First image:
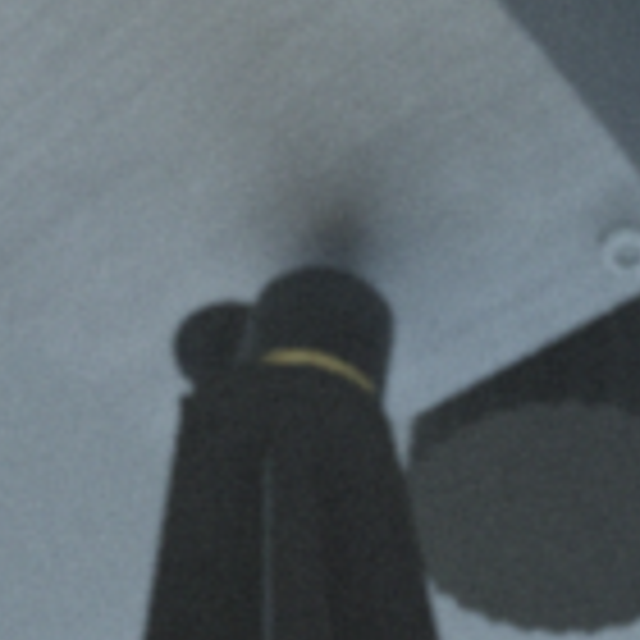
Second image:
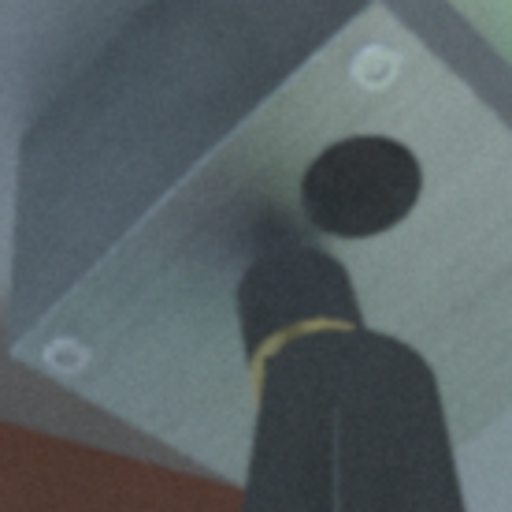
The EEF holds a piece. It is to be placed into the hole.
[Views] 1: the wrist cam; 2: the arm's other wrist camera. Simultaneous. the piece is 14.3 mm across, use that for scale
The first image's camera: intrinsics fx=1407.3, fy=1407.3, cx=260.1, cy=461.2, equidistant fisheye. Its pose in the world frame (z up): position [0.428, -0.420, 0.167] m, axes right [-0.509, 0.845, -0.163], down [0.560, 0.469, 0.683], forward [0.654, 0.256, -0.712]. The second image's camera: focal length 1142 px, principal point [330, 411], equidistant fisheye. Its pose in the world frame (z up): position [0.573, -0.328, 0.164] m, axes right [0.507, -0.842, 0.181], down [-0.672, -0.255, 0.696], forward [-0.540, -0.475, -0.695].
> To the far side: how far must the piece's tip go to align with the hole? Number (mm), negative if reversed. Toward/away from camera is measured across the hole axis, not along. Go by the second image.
-7.7
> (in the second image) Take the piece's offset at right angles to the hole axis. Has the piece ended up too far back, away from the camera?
Yes
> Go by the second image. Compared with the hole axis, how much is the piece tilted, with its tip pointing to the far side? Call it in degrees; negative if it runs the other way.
0
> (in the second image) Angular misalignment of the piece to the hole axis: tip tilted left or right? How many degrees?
0 deg
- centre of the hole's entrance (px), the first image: [240, 356]
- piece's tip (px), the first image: [323, 322]
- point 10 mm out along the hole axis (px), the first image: [223, 419]
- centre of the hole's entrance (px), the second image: [361, 188]
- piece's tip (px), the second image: [293, 293]
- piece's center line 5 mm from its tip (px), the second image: [300, 320]
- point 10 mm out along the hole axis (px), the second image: [379, 237]
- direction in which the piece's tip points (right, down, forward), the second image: [-0.18, -0.70, 0.69]
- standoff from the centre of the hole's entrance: 5.6 mm
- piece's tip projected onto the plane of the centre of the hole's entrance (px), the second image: [286, 264]
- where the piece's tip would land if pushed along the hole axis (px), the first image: [330, 288]
